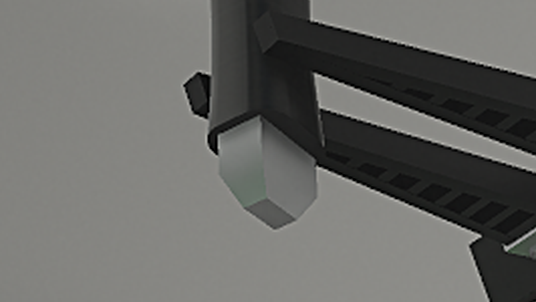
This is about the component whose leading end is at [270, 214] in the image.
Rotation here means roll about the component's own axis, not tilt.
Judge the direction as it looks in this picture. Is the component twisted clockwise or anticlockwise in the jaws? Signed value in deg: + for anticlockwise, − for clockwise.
-13.3

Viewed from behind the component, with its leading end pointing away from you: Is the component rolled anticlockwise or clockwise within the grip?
anticlockwise
